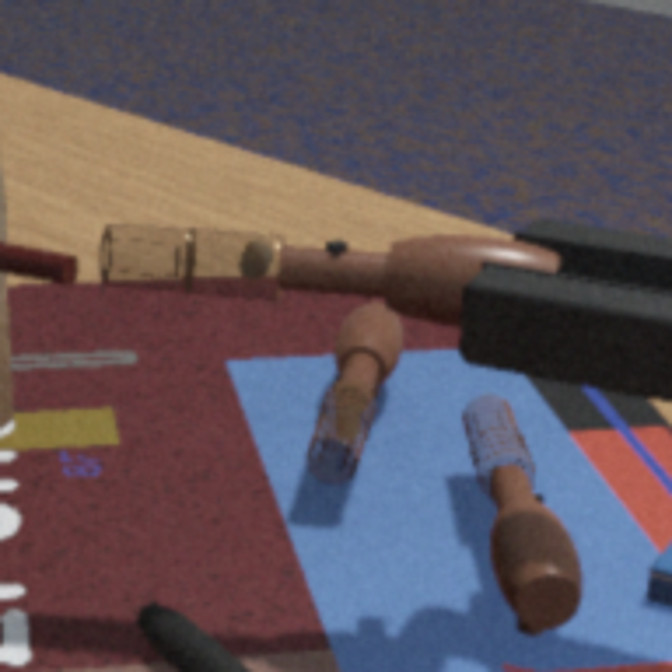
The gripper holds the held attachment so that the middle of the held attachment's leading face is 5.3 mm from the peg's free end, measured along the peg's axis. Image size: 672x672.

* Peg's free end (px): (71, 270)
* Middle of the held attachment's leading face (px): (105, 254)
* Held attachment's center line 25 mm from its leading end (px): (248, 265)
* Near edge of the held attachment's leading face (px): (99, 252)
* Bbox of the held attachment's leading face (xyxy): [98, 223, 112, 285]
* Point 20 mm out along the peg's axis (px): (172, 289)
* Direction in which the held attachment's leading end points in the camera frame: [-0.99, -0.08, 0.09]
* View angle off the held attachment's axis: 78°
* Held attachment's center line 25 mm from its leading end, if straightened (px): (234, 278)
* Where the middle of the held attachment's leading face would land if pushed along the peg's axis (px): (79, 249)

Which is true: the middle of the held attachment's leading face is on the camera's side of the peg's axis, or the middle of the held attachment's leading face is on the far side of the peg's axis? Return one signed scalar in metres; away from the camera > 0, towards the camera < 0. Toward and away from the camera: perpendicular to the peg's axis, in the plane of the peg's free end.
0.0016

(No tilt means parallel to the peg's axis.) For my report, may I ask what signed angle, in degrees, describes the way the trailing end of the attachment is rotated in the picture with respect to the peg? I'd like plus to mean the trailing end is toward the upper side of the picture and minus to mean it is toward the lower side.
+6°

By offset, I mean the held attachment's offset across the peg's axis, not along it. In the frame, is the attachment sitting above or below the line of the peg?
Above

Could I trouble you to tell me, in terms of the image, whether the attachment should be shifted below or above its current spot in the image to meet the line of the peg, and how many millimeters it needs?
Below, 3.8 mm

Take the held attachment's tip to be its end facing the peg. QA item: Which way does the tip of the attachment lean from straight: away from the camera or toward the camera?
The tip leans 17° toward the camera.

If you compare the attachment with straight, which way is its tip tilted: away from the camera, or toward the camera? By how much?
Toward the camera, 17 degrees
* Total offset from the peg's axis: 0.0041 m
